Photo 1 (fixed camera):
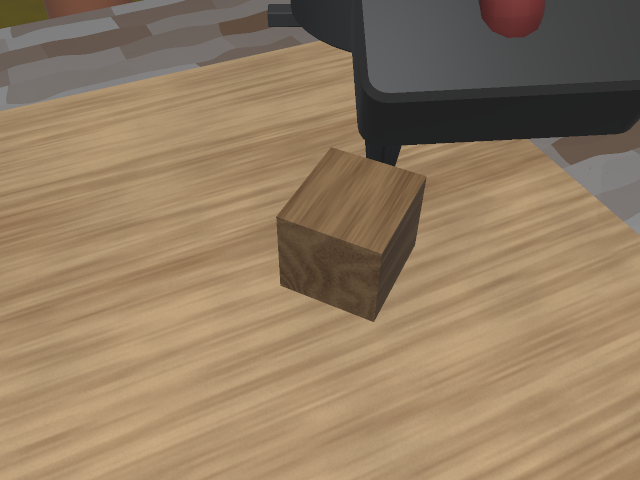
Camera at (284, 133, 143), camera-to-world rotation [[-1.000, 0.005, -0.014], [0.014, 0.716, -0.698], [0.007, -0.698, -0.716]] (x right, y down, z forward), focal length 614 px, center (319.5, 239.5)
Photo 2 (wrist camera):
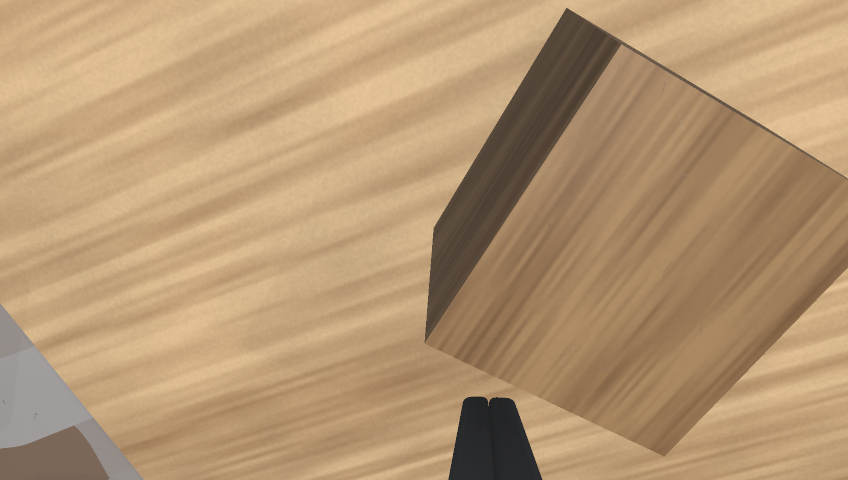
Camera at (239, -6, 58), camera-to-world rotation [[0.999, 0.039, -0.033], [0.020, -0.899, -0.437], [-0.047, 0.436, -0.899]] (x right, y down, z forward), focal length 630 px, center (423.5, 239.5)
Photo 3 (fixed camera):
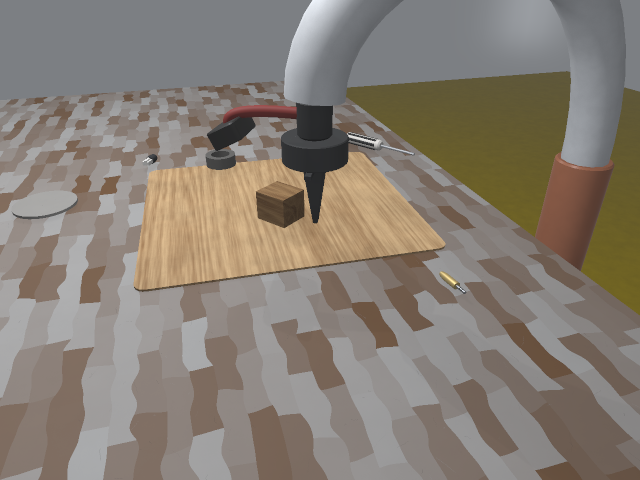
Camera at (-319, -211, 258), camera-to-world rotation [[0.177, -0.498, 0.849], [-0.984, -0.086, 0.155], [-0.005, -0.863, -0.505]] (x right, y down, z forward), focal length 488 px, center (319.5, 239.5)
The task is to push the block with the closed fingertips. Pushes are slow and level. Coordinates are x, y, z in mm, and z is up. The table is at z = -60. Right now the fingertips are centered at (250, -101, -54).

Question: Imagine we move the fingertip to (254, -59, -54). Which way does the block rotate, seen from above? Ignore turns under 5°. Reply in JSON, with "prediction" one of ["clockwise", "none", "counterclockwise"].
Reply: {"prediction": "clockwise"}
